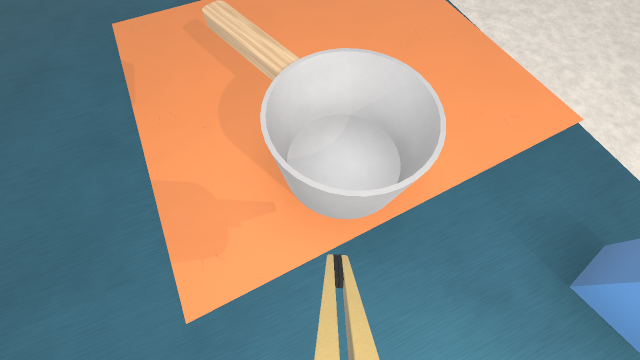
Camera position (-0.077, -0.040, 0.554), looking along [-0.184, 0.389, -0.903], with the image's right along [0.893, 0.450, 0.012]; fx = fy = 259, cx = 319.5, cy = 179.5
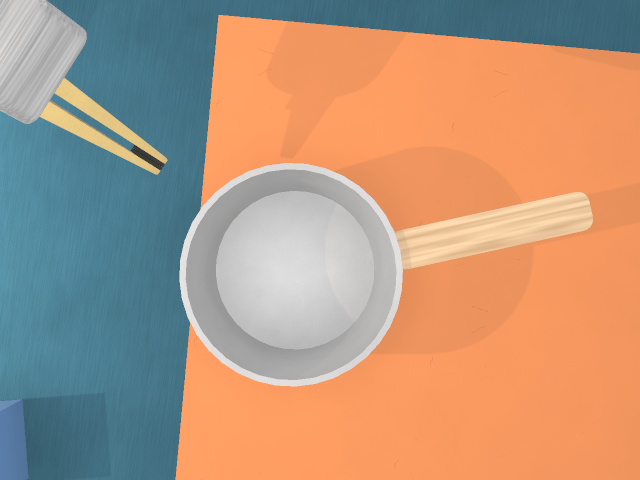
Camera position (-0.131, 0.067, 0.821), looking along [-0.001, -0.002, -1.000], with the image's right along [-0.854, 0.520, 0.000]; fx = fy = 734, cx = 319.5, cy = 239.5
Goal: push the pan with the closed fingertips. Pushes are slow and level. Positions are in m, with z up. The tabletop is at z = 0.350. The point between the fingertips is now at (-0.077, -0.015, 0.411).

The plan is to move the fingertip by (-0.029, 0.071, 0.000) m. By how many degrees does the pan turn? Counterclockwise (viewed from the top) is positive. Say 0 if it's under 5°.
0

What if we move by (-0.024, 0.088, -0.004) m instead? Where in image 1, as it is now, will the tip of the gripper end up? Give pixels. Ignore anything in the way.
(358, 128)

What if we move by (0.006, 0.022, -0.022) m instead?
(357, 236)

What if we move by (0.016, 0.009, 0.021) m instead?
(378, 249)

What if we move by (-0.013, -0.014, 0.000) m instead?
(303, 270)
